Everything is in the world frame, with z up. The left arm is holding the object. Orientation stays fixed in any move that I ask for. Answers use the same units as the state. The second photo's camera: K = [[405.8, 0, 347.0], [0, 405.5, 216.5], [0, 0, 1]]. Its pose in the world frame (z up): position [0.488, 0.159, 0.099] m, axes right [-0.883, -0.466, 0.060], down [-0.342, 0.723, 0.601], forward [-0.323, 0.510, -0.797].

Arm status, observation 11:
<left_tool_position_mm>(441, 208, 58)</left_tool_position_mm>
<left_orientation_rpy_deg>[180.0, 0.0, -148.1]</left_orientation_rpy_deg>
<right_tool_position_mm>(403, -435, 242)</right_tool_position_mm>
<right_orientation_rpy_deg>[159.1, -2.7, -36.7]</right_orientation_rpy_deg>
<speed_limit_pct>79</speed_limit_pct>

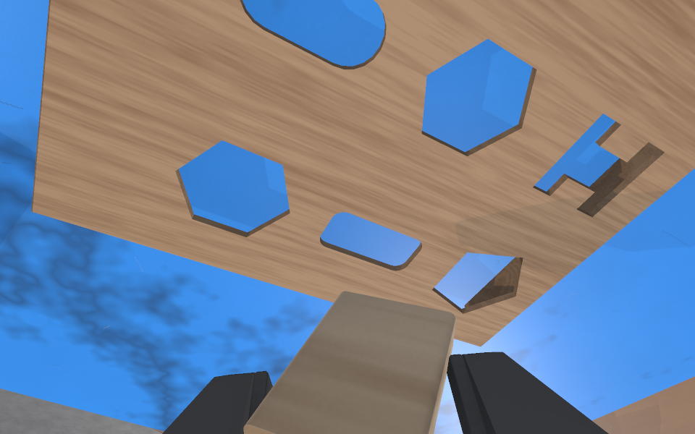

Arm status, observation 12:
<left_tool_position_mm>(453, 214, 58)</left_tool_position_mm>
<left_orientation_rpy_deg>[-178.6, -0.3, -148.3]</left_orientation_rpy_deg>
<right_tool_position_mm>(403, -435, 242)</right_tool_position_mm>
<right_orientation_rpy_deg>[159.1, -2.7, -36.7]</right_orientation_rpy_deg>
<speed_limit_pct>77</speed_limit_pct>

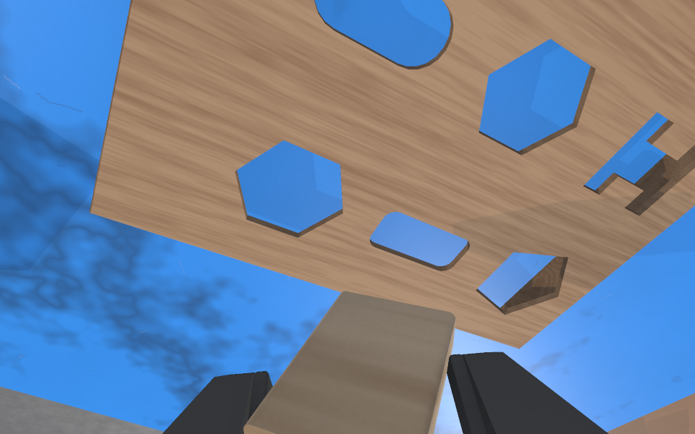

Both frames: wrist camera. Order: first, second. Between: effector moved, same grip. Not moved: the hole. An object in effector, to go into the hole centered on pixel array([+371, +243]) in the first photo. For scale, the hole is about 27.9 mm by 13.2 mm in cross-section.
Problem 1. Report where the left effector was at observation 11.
(441, 208, 58)
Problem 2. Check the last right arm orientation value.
[159.1, -2.7, -36.7]
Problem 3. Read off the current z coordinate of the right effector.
242 mm
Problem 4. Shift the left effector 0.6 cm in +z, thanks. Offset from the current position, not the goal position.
(0, 0, 6)
